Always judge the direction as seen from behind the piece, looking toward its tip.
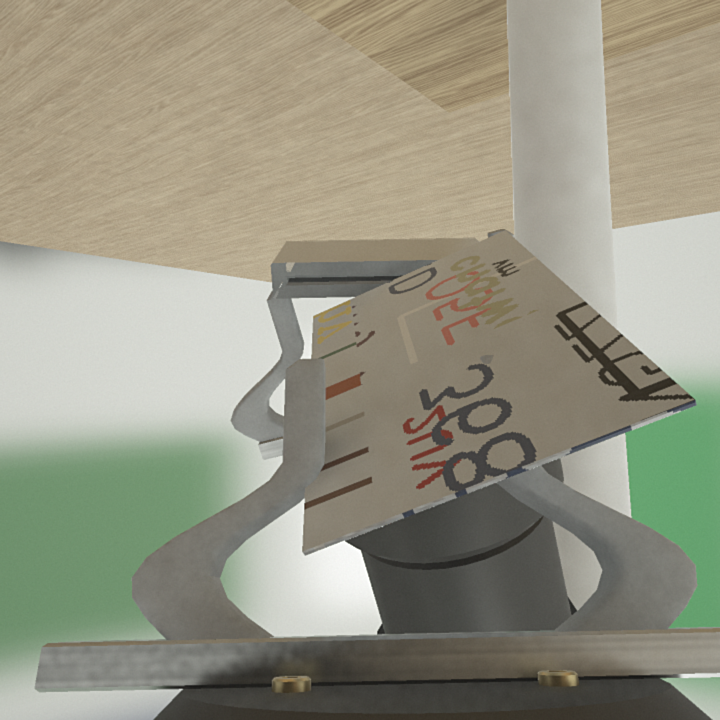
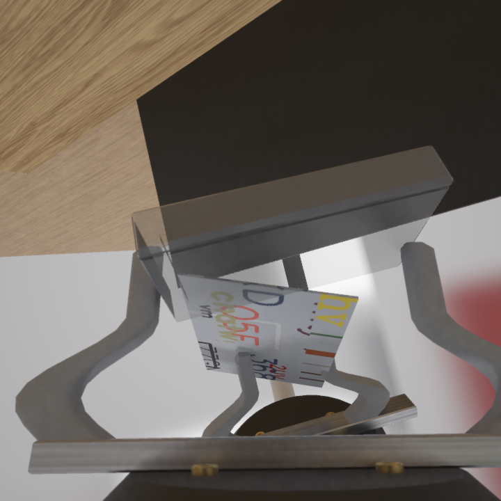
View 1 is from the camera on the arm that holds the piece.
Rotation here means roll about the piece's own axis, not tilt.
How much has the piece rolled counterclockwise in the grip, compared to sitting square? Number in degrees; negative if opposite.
23
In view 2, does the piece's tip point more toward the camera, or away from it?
Toward
